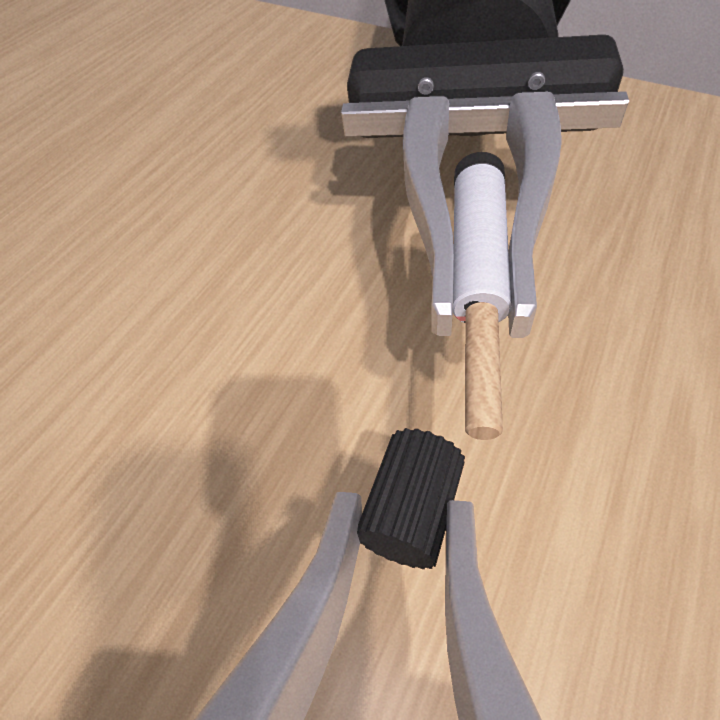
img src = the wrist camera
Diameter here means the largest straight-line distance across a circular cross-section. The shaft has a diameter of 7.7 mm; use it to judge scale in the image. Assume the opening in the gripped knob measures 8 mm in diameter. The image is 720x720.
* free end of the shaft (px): (483, 433)
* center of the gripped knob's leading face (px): (427, 449)
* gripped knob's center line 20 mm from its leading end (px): (398, 537)
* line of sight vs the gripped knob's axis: 64 deg
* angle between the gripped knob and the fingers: 33 deg
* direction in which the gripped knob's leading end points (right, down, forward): [0.35, -0.76, 0.54]
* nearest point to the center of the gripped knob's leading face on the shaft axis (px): (483, 444)
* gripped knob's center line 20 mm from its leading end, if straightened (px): (423, 545)
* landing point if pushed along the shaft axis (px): (427, 439)
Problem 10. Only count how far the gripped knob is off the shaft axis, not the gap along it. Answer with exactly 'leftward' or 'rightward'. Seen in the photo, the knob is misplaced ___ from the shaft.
leftward
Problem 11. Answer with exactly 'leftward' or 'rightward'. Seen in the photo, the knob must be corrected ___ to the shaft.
rightward
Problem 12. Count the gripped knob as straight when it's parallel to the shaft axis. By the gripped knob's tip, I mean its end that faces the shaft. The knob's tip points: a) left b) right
b
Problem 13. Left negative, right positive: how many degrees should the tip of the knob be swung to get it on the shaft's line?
-14°
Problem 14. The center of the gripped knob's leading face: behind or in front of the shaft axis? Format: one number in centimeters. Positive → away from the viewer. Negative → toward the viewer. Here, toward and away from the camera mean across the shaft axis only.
+0.4
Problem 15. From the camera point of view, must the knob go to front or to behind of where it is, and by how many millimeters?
To front, 4 mm
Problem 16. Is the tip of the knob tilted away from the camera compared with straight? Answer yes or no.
yes
